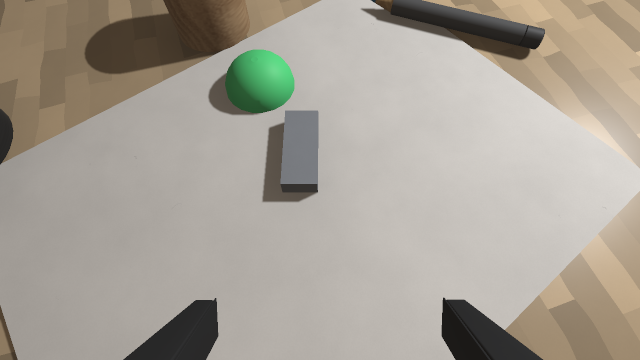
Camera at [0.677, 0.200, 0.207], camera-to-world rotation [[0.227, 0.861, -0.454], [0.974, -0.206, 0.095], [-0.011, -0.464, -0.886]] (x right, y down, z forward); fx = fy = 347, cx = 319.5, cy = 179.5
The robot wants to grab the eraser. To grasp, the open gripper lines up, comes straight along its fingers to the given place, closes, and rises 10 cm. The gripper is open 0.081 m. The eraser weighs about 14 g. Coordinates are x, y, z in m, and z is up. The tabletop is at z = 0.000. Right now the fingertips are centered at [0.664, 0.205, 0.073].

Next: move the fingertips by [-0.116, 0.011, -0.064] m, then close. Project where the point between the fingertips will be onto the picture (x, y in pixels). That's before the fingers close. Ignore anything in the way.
[302, 145]

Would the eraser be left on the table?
No.

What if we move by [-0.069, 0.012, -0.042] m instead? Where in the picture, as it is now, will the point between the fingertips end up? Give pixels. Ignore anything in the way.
[320, 192]

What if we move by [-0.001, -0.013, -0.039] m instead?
[300, 331]

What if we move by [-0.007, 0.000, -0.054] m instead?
[324, 314]

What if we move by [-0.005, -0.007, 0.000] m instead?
[308, 306]
